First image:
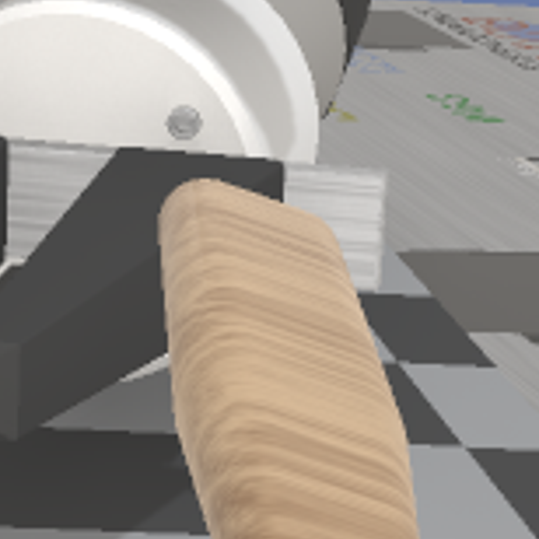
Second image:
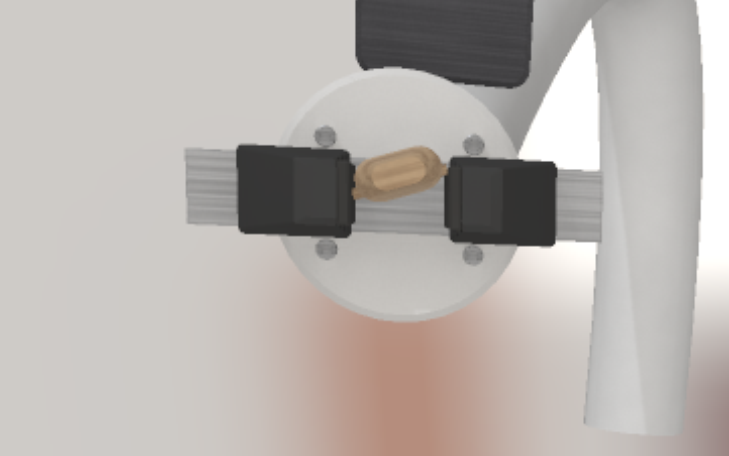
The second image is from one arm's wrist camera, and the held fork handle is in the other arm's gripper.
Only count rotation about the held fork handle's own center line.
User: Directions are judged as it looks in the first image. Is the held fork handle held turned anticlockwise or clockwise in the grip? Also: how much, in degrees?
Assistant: 18° clockwise
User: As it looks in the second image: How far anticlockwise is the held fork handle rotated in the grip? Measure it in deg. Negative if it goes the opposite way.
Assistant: 18
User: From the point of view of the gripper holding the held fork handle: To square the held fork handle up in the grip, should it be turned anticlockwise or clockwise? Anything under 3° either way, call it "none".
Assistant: anticlockwise
